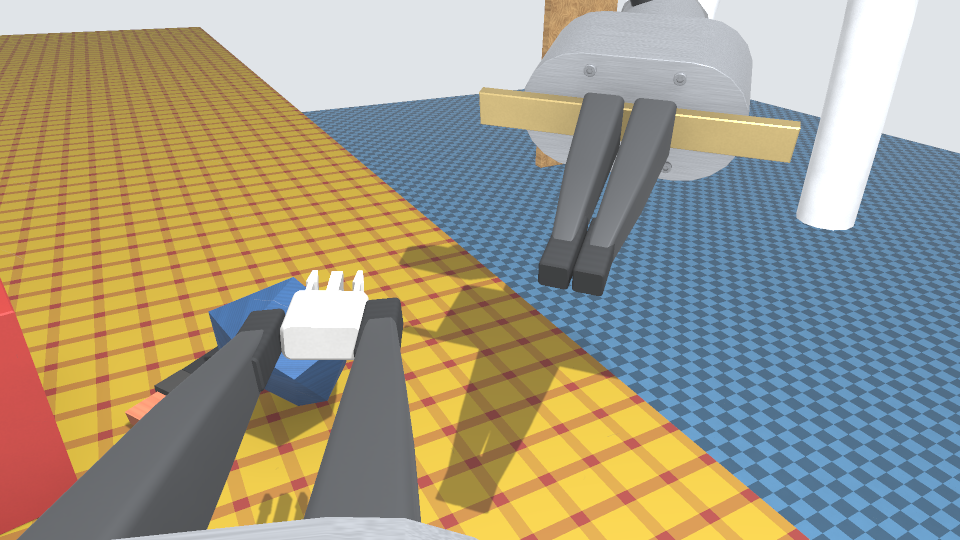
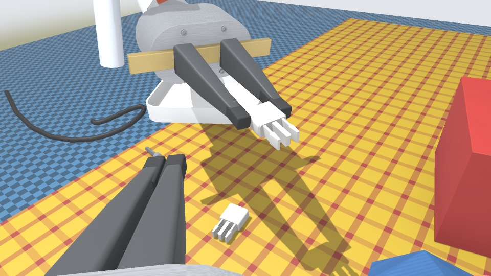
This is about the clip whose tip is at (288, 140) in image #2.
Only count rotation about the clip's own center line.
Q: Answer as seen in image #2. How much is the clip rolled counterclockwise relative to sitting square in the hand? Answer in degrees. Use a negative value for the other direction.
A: +7
